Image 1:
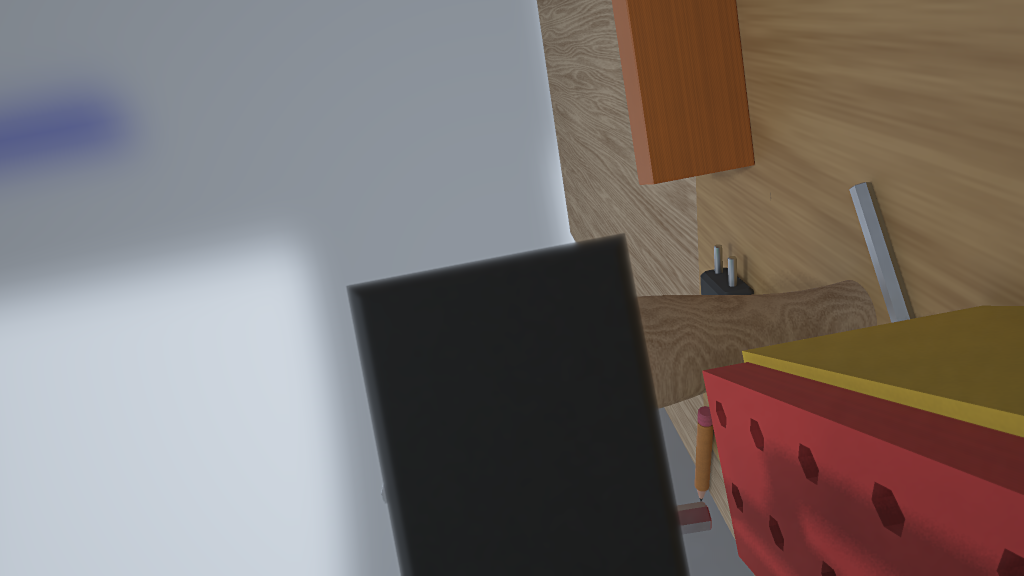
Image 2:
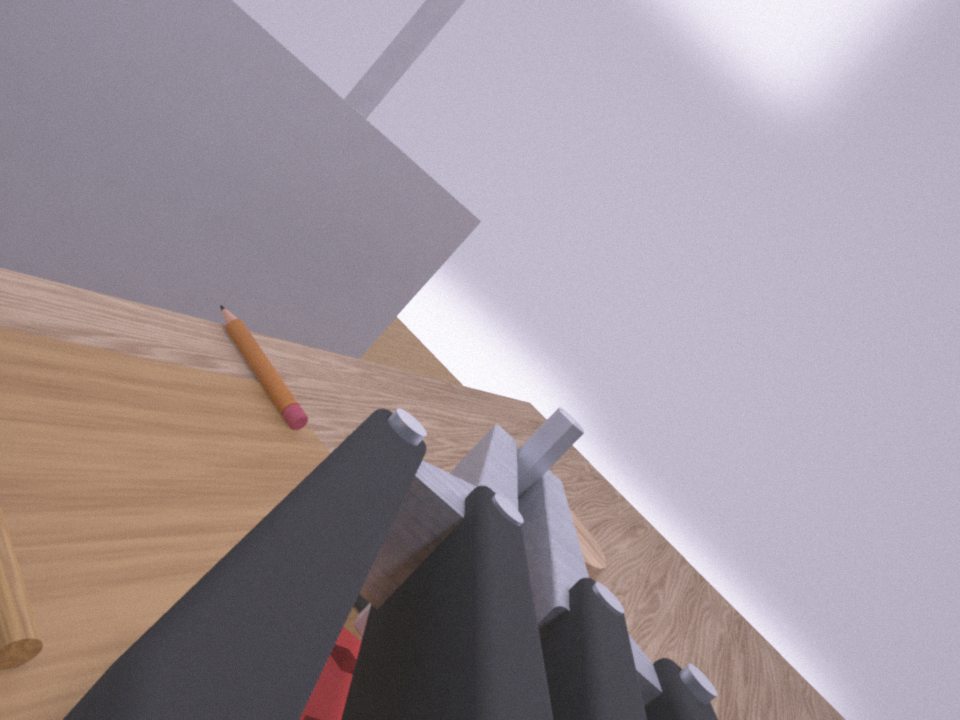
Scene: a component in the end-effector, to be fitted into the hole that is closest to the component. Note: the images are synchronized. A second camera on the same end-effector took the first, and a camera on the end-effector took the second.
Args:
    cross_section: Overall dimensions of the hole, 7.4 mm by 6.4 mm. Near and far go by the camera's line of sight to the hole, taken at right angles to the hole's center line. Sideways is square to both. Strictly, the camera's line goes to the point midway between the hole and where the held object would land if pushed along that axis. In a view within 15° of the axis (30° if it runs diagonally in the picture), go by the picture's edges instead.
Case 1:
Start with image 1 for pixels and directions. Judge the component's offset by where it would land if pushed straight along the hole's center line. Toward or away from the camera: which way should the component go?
Away from the camera

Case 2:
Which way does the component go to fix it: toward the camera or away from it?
Away from the camera, 2.5 mm.
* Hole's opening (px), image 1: (737, 497)
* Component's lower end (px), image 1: (708, 515)
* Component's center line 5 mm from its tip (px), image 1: (687, 518)
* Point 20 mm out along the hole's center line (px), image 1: (658, 512)
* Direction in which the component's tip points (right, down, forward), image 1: [0.98, -0.17, -0.04]
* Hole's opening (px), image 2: (345, 659)
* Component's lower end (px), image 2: (365, 631)
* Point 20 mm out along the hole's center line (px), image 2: (414, 586)
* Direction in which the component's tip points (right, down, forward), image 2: [-0.68, 0.72, 0.11]
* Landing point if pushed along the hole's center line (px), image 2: (335, 664)
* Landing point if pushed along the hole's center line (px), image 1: (743, 508)
